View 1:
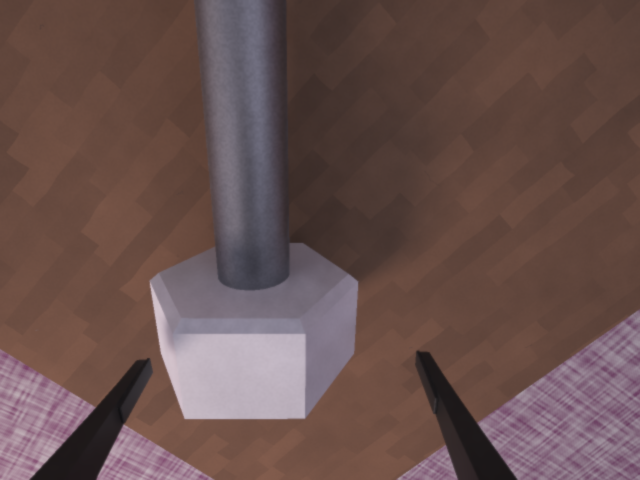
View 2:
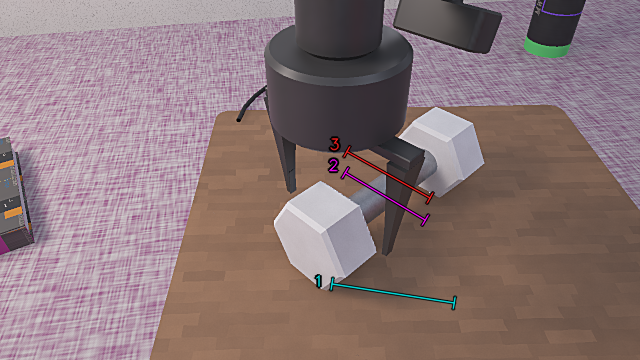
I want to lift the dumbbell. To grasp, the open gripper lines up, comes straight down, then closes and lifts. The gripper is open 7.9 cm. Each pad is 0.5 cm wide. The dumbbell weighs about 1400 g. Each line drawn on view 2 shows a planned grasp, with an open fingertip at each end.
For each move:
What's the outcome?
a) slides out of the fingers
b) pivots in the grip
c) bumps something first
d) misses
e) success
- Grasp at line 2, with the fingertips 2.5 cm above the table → e
